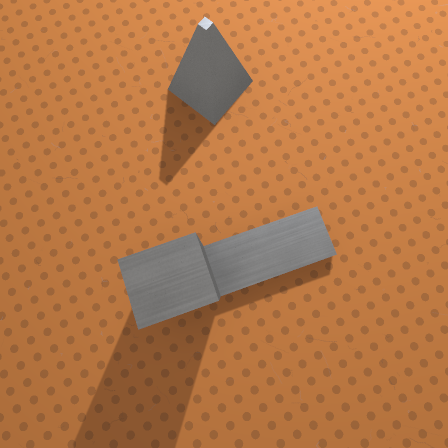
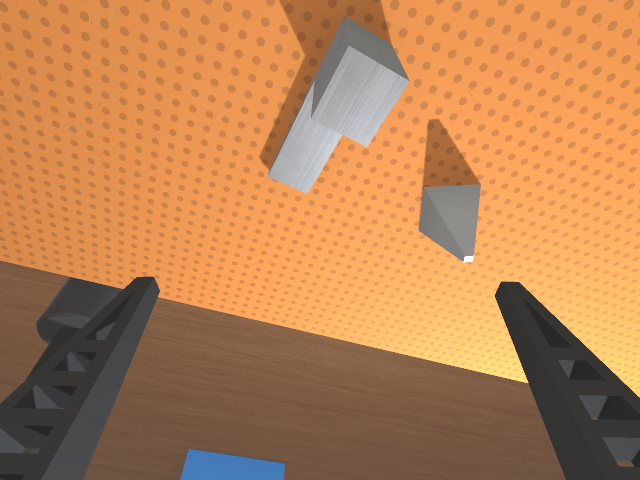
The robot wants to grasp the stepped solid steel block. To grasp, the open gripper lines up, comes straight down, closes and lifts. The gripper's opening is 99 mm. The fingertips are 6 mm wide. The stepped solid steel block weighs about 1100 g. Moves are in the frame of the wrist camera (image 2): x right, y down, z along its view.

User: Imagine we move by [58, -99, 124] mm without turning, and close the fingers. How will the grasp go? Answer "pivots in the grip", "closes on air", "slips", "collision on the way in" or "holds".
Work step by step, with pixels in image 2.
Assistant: Open fingertips: [336, 102] and [496, 103]
Their height above the table: 38 mm
Way in: a finger hits the stepped solid steel block at [331, 121].
Answer: collision on the way in
